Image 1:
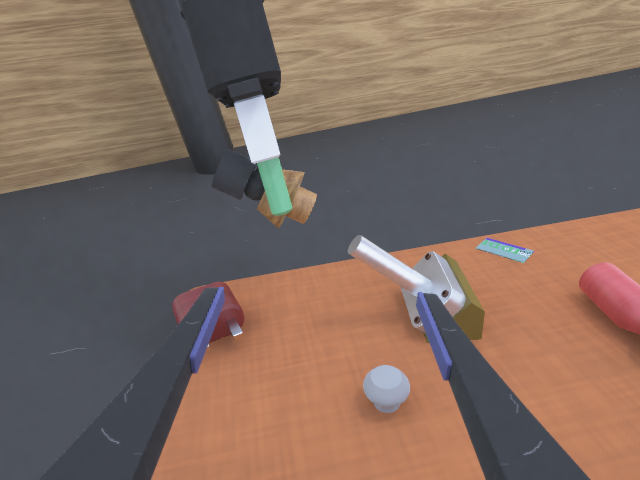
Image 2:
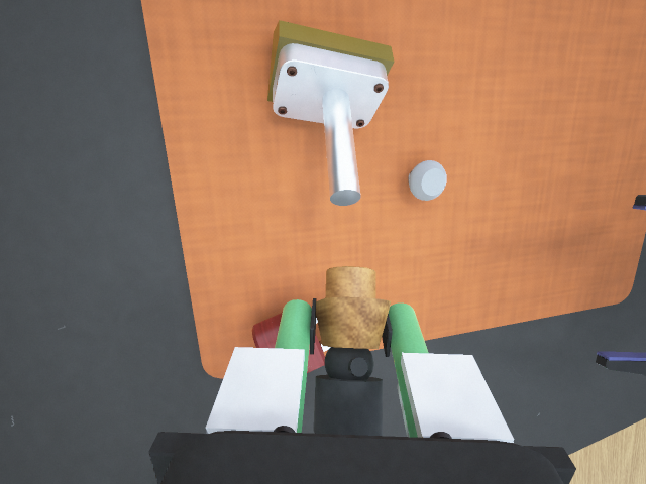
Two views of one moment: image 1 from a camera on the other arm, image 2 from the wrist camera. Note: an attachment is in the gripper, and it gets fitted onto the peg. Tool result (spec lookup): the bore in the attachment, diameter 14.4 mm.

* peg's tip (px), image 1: [354, 244]
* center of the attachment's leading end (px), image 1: [310, 209]
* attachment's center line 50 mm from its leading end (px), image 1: [232, 173]
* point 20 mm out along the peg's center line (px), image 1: [328, 227]
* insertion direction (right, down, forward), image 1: [0.81, 0.51, 0.27]
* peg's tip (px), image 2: [345, 197]
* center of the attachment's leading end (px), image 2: [350, 271]
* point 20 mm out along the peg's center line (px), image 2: [349, 238]
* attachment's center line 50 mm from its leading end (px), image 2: [348, 408]
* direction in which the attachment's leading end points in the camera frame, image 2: [0.04, -0.96, 0.27]
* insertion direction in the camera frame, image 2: [-0.06, -0.91, 0.41]
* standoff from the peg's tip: 35.6 mm
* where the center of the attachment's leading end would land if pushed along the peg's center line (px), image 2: [343, 194]
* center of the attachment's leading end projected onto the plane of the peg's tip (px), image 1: [357, 239]
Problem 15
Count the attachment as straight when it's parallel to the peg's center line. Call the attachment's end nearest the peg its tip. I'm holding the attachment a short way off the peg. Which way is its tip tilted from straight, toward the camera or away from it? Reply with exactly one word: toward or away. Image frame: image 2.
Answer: toward
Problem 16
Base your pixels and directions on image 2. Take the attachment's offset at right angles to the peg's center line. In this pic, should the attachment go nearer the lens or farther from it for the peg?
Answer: Farther
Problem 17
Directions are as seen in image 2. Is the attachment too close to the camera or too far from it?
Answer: Too close
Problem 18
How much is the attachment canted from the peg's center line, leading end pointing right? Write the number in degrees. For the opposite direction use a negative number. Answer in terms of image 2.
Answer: 7
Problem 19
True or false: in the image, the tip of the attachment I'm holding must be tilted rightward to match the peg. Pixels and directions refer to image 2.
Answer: False
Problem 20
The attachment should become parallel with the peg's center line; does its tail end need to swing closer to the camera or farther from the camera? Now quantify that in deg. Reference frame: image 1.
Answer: closer, 7 deg
